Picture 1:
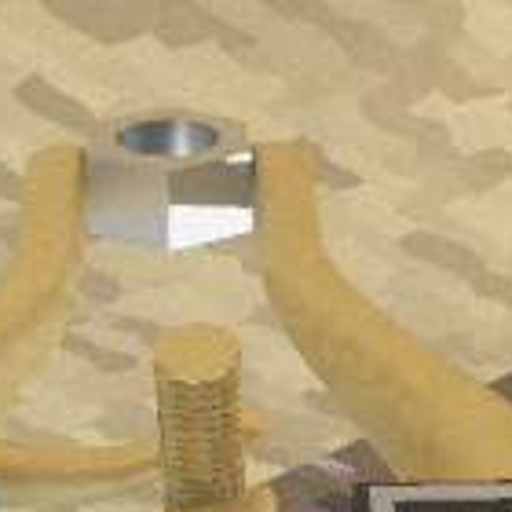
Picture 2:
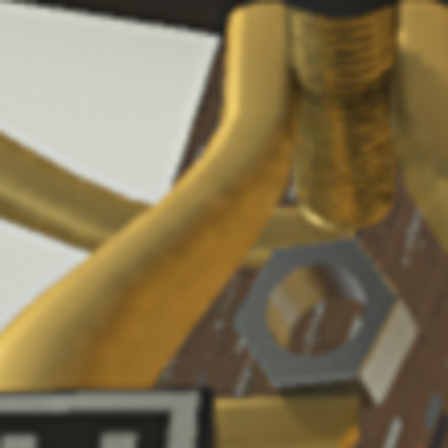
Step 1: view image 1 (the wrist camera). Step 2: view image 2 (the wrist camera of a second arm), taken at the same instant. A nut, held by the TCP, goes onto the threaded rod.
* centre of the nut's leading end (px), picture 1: [169, 216]
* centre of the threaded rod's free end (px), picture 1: [196, 348]
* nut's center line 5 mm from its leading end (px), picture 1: [168, 170]
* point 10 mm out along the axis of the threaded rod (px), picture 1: [192, 277]
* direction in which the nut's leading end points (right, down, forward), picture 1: [0.01, 0.92, 0.39]
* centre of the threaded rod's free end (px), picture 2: [345, 189]
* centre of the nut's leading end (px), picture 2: [315, 309]
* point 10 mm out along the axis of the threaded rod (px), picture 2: [346, 241]
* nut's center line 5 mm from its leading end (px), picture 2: [326, 328]
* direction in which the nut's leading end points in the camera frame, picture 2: [-0.23, -0.53, -0.81]
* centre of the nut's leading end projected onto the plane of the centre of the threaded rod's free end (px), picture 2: [310, 208]
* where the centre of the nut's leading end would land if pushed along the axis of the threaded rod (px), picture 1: [179, 370]
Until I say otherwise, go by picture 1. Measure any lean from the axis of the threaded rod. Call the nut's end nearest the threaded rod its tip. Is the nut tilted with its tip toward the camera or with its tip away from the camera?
It's tilted 13.3° with its tip toward the camera.
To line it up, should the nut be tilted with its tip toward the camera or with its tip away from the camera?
Tilt it 13.3° with its tip away from the camera.
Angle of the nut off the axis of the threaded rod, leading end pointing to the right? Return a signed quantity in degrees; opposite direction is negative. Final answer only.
-2.6
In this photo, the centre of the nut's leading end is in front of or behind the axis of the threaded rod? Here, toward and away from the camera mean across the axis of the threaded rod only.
in front
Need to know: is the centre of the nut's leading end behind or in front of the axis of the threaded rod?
in front
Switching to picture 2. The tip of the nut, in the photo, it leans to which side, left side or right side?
left
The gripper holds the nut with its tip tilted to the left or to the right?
The tip is tilted to the left.
